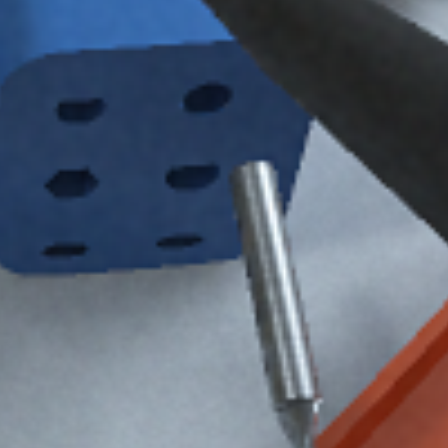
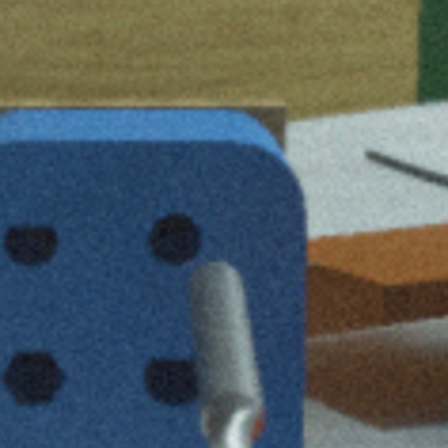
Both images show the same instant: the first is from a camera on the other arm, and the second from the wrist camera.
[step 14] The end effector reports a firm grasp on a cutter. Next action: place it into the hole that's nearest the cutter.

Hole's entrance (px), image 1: [207, 99]
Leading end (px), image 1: [250, 169]
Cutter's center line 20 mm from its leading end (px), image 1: [277, 306]
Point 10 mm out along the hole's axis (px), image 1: [221, 157]
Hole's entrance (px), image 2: [175, 240]
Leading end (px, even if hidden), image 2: [215, 284]
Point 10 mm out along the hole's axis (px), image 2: [177, 257]
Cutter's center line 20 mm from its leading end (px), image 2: [224, 360]
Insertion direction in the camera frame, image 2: [-0.06, -0.19, 0.98]
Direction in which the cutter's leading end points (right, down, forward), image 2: [-0.07, -0.36, 0.93]
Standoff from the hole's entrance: 9.9 mm
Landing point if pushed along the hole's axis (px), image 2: [211, 266]
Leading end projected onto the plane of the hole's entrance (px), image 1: [235, 112]
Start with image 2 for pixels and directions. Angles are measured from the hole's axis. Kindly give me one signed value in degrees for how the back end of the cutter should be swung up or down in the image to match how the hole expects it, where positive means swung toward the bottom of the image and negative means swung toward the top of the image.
-10°
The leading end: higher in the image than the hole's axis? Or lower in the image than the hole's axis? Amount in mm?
3.3 mm lower
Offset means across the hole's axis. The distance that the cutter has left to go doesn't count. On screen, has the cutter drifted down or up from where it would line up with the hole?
Down
